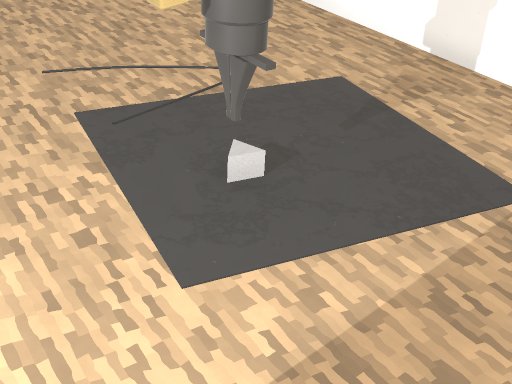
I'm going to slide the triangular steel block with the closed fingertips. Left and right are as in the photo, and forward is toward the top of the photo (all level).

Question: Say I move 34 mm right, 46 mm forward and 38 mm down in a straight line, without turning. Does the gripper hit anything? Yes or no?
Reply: No
